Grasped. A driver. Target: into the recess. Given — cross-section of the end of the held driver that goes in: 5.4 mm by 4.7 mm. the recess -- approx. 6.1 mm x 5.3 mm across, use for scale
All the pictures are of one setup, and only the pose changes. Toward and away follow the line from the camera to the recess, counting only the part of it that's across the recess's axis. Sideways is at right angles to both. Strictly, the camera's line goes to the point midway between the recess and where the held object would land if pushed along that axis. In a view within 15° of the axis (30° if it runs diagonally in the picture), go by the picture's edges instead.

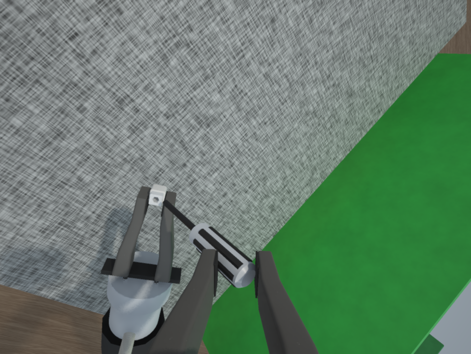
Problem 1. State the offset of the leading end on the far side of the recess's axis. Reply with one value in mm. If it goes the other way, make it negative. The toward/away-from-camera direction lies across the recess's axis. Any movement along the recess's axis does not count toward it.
-4.2
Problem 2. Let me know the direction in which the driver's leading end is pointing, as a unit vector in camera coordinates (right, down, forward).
[-0.65, -0.37, 0.66]

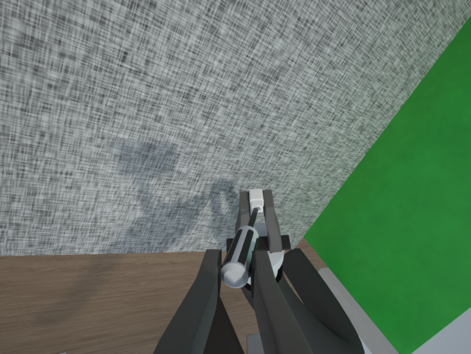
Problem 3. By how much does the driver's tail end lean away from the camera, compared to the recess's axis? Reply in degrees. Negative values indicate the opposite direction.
-26
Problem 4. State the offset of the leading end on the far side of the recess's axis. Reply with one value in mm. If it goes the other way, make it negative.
-0.5
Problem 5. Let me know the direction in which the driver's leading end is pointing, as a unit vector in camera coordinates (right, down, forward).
[0.20, -0.27, 0.94]

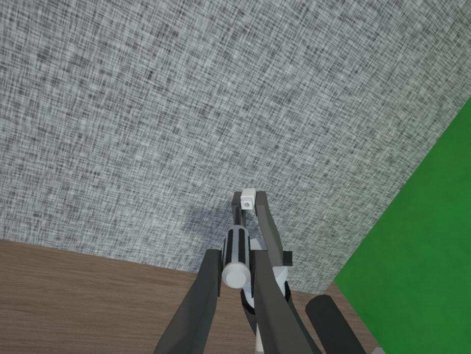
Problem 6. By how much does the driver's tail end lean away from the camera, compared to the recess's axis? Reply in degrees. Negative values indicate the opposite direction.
-14
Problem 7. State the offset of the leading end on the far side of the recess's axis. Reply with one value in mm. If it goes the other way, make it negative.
3.0
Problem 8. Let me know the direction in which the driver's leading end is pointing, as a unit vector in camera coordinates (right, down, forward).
[0.02, -0.28, 0.96]

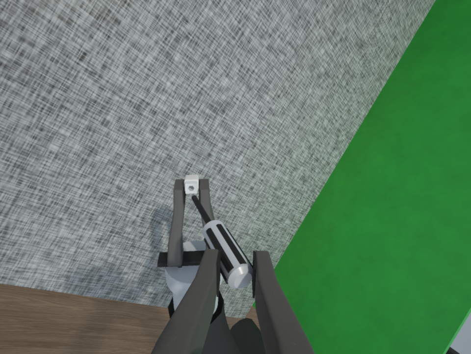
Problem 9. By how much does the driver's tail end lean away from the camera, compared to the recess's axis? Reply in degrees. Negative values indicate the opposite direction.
4
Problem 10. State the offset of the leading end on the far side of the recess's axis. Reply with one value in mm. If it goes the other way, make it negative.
5.6
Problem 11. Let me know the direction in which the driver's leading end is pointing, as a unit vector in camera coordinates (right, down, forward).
[-0.41, -0.41, 0.82]

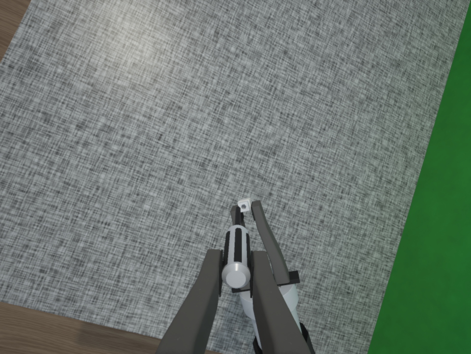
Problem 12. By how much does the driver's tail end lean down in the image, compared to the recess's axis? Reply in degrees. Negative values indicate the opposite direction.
13
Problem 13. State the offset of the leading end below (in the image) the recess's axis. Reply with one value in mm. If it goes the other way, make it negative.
-4.4
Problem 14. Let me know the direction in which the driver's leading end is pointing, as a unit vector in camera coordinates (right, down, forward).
[0.02, -0.28, 0.96]

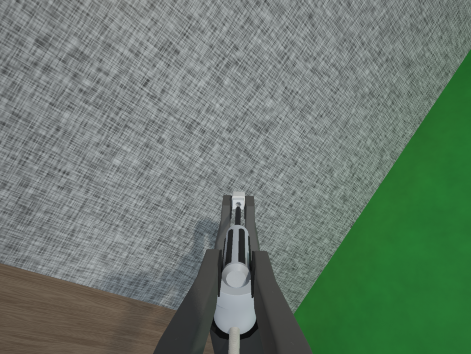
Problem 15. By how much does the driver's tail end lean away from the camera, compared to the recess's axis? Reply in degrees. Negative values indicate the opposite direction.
0
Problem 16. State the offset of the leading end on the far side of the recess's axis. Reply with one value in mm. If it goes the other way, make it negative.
0.0
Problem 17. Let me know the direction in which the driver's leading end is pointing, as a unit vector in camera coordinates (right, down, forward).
[0.02, -0.28, 0.96]
